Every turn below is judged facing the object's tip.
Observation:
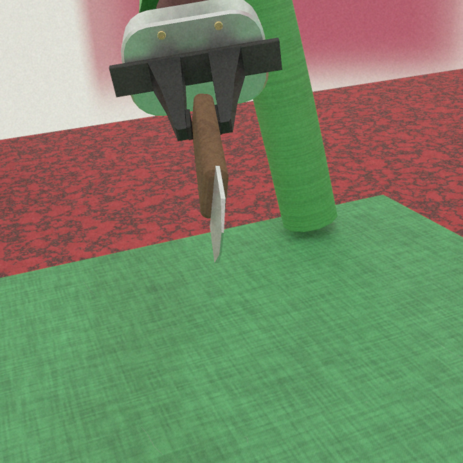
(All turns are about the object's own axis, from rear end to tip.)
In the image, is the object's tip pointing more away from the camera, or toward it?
toward
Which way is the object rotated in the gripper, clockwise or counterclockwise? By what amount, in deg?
14° clockwise
